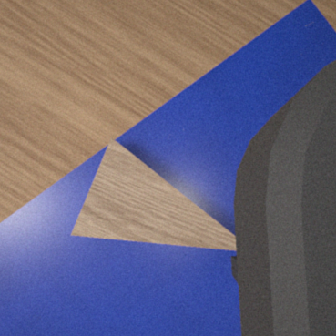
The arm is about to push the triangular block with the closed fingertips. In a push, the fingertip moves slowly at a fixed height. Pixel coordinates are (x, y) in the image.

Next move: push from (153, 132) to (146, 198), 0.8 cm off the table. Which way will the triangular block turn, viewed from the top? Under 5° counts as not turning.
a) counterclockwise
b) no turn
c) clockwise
a
